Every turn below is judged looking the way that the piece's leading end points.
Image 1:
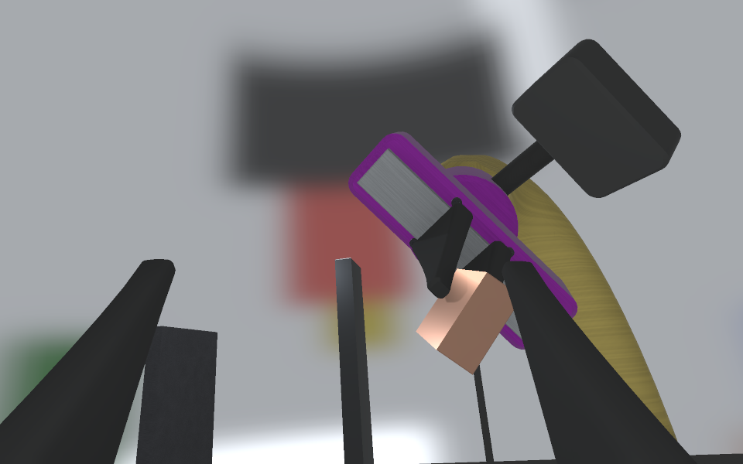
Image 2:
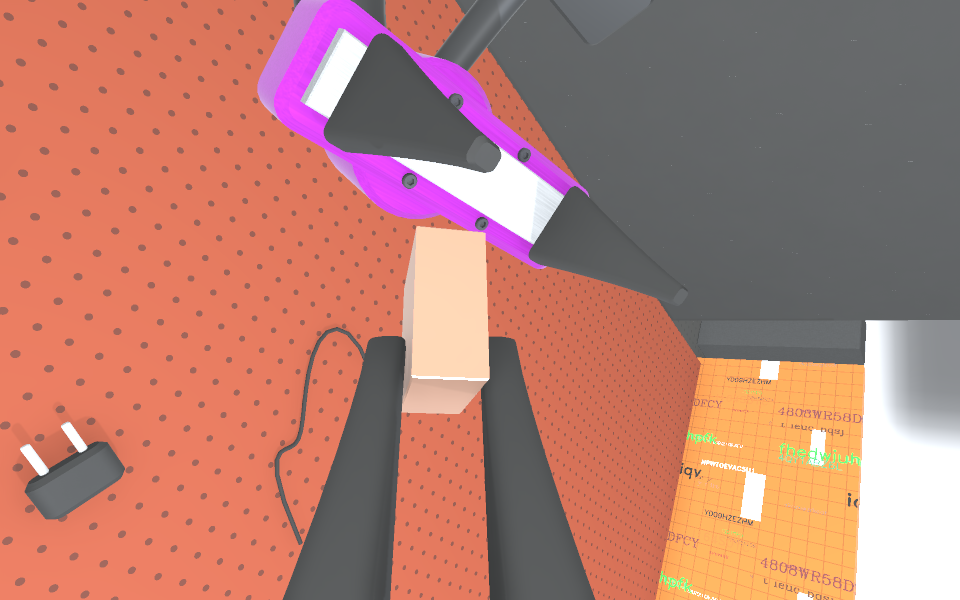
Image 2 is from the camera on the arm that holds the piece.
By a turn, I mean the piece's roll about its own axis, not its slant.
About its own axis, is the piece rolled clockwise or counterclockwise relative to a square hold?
clockwise
